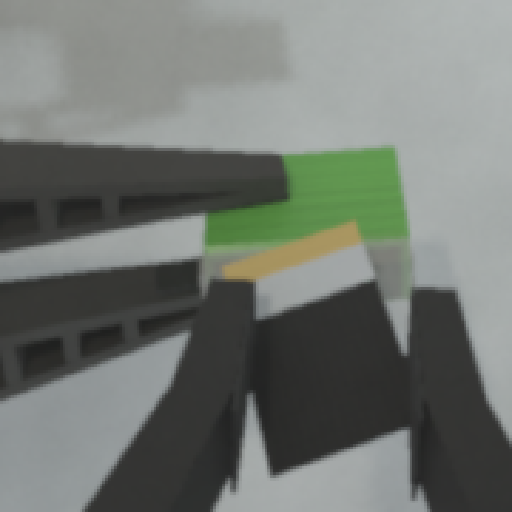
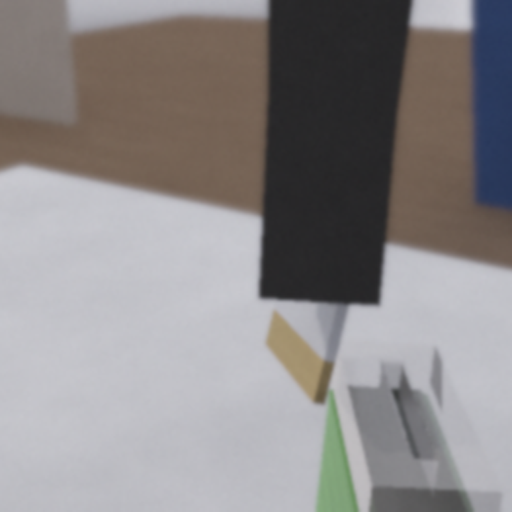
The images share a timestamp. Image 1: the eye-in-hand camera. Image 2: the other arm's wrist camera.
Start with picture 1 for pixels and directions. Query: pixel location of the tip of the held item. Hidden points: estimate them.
[289, 246]
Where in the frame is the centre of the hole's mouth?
[310, 304]
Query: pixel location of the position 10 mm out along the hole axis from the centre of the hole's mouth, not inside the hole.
[311, 355]
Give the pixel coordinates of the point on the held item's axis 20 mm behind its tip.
[326, 370]
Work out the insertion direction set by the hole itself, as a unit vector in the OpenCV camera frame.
[-0.05, -0.41, 0.91]
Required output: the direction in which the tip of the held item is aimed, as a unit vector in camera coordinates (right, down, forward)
[-0.26, -0.53, 0.81]
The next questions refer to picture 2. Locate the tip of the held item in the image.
[292, 372]
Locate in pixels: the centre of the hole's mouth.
[407, 404]
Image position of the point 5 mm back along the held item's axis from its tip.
[304, 322]
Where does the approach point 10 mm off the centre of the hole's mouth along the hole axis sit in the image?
[419, 314]
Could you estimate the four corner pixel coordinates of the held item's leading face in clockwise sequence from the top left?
[264, 343], [274, 345], [324, 405], [313, 403]
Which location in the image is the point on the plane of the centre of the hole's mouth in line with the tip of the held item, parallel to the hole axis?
[288, 407]
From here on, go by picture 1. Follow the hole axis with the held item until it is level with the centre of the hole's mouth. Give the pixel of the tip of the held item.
[289, 228]
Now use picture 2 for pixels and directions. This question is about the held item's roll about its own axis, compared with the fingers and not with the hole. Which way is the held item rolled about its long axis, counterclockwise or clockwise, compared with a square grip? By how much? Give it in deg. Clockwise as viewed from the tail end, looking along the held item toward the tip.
14 deg counterclockwise
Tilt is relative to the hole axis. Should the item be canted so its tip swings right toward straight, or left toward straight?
Right
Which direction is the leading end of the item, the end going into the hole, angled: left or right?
left
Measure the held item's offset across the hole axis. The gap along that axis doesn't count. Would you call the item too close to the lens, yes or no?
Yes
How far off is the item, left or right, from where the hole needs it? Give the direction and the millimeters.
12.2 mm left
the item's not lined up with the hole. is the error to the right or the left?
to the left
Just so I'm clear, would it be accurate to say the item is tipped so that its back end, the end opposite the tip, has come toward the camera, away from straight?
No
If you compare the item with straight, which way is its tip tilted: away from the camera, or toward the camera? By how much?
Toward the camera, 13 degrees
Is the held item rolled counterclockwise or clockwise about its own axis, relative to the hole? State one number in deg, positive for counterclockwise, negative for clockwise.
10
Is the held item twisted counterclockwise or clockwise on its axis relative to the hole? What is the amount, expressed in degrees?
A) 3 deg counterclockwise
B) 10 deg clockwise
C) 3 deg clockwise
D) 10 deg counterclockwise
D
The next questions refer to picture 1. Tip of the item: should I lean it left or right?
Right.
